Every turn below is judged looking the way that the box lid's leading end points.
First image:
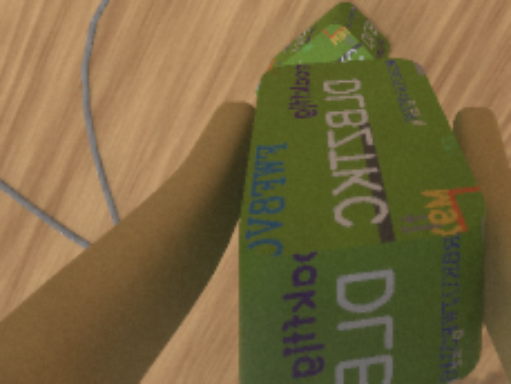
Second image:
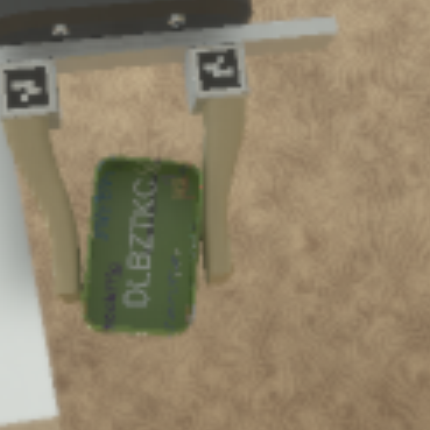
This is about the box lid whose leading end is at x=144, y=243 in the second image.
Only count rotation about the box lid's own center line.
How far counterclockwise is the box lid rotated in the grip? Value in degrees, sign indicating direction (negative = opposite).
11
